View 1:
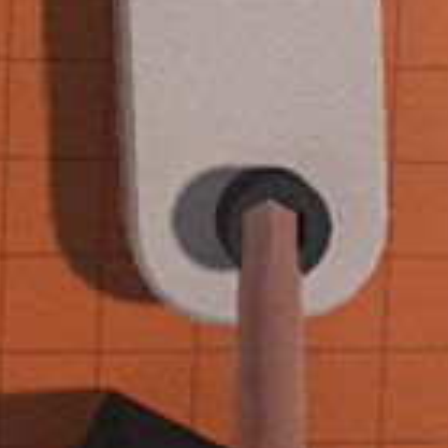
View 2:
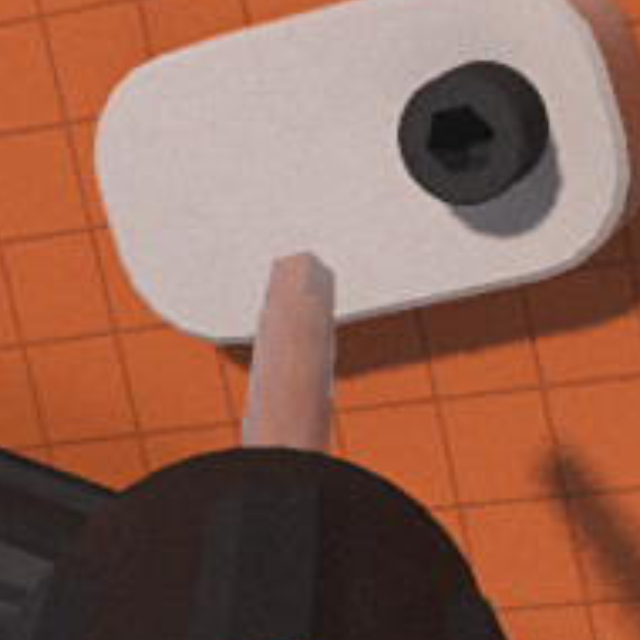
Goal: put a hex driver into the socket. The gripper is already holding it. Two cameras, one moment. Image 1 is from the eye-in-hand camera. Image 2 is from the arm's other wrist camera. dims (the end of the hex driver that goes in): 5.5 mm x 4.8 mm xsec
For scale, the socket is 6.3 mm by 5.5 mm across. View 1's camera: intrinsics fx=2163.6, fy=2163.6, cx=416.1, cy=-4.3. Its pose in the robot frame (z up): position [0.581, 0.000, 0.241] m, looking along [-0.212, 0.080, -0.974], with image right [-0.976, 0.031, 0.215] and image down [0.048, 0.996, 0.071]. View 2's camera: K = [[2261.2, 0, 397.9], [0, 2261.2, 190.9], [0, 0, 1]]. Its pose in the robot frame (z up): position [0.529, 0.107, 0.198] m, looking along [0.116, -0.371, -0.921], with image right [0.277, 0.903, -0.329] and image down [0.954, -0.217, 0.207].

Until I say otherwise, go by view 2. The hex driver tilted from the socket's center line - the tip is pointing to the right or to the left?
Left
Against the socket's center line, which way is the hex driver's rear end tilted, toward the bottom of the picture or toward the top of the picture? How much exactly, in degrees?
Down, 3 degrees
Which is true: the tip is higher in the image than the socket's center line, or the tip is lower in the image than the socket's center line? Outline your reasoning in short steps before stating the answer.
Tip at x=300, y=283, socket at x=459, y=141
Gap along the axis ≈ 26.3 mm
Pushed straight in, it lands at x=414, y=207
Its miss has a component of 69.9 px toward the bottom of the picture
Scale that way ≈ 11.55 px/mm
Offset = 69.9 / 11.55 = 6.1 mm
=> Lower
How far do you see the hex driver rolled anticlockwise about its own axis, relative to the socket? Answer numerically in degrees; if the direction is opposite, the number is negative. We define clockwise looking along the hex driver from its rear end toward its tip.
-1
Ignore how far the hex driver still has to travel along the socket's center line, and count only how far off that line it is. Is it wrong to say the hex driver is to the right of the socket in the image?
Yes
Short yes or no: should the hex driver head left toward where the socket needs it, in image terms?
No
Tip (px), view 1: x=270, y=224
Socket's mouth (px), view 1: x=278, y=230
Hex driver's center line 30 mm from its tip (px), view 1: x=269, y=407
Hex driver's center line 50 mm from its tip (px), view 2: x=272, y=578
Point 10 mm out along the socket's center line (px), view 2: x=421, y=164
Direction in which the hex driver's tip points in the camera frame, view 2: [-0.01, -0.28, 0.96]
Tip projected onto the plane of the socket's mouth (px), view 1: x=232, y=179
